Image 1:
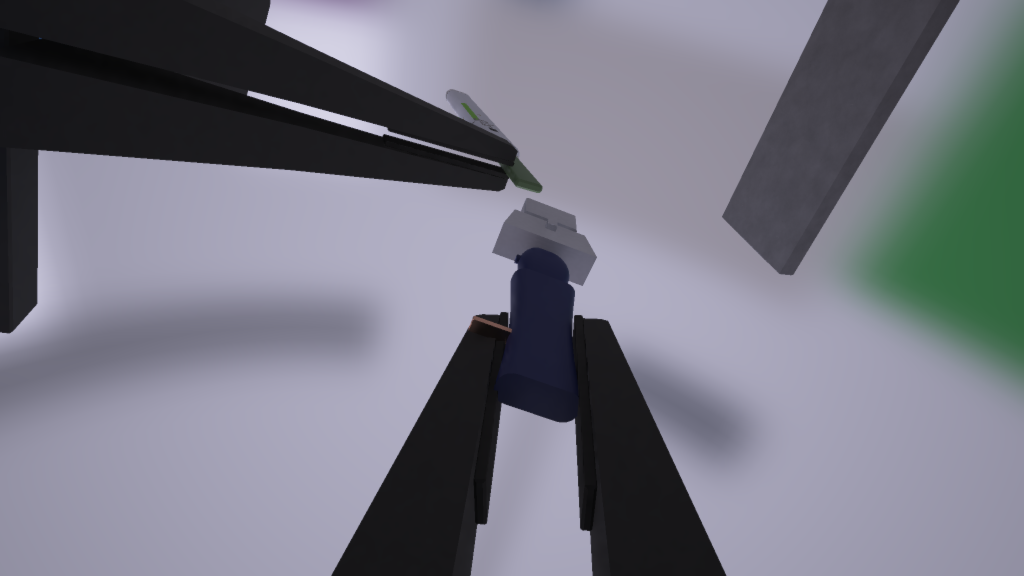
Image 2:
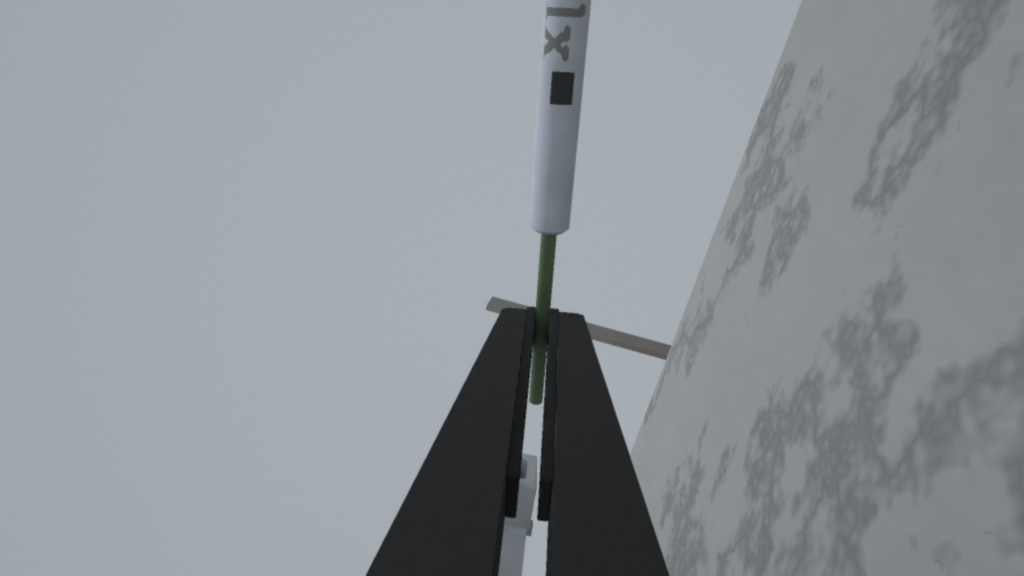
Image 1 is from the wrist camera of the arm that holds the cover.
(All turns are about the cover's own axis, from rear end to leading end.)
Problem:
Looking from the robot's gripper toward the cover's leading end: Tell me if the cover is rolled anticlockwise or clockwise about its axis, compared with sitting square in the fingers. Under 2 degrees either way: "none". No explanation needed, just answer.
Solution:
Clockwise

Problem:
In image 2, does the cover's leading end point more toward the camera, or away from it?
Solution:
Toward

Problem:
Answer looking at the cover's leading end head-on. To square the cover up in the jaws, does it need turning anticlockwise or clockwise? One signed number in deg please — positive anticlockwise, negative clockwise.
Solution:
-20

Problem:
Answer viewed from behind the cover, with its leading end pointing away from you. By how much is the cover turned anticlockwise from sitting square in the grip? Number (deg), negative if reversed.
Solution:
-20

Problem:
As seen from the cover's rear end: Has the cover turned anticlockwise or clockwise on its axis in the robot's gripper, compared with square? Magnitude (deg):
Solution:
Clockwise, 20 degrees
